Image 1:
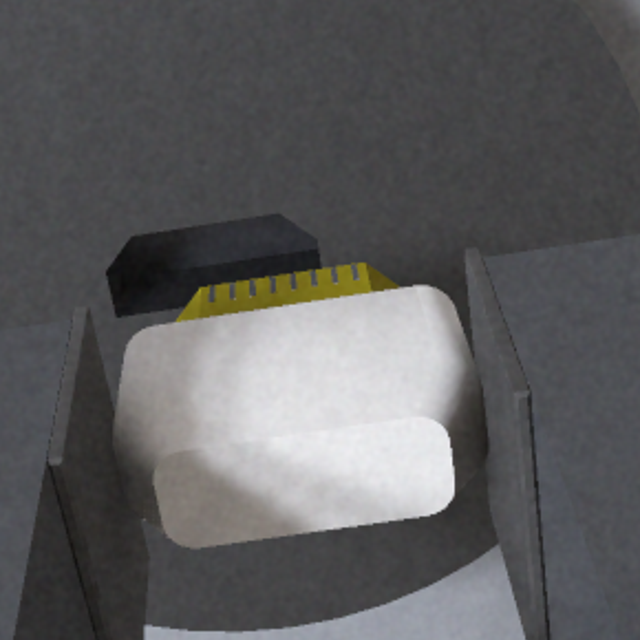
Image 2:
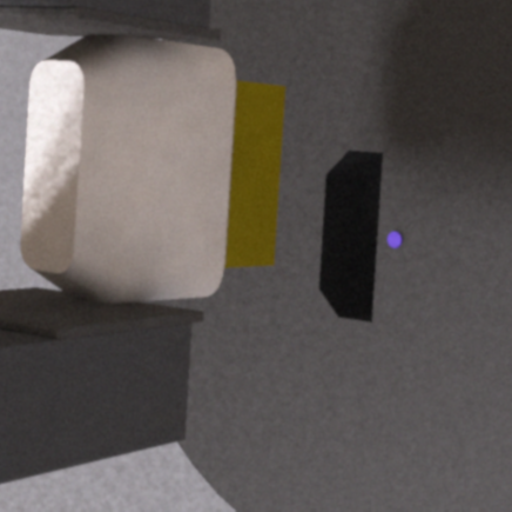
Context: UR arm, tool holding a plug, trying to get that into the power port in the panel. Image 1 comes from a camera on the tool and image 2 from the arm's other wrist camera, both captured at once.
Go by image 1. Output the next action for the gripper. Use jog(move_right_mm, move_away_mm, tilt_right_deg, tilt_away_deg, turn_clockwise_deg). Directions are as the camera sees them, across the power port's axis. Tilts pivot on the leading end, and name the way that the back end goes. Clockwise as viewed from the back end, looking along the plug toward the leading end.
jog(-7.1, 2.7, 0, 3, 0)
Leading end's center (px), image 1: [289, 314]
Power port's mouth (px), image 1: [212, 264]
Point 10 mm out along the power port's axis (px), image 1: [211, 308]
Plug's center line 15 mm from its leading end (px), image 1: [295, 390]
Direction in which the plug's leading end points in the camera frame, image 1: [0.00, -0.39, 0.92]
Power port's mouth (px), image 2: [349, 234]
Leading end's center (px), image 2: [255, 173]
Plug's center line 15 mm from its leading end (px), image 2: [161, 170]
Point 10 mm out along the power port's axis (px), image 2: [301, 236]
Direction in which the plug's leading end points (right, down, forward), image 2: [0.53, 0.01, 0.85]
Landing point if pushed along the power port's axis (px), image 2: [342, 176]
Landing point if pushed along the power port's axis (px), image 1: [282, 237]

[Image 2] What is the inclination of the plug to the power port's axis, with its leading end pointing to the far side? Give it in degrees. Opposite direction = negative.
-3
